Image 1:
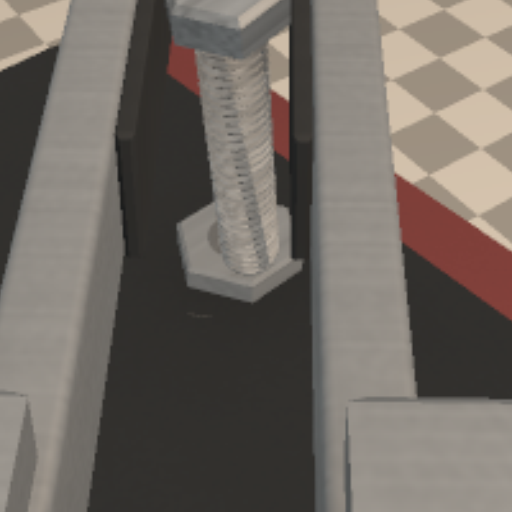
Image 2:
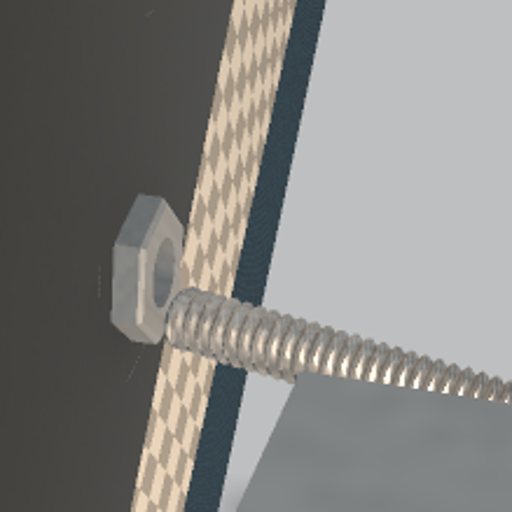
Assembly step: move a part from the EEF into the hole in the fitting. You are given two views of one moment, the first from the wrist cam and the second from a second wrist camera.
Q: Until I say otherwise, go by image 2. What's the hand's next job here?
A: Tilt the part's back end 8° up in the image and 16° away from the camera, pivoting on its tip. Move the part 3.8 mm up in the image and 3.6 mm away from the camera. Then guide it straight in.
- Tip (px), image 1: (249, 249)
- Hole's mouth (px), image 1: (239, 235)
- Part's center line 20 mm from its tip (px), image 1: (240, 142)
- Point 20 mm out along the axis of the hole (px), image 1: (237, 83)
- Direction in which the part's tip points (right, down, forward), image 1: [0.04, 0.65, 0.76]
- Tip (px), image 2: (182, 317)
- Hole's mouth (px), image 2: (164, 272)
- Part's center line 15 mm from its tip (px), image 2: (334, 362)
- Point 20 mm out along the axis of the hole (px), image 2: (382, 303)
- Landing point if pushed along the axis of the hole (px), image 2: (147, 312)
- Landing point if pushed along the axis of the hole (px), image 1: (249, 271)
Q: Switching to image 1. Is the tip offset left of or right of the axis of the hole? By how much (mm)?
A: 1.1 mm right
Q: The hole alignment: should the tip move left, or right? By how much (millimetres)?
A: 1.1 mm left
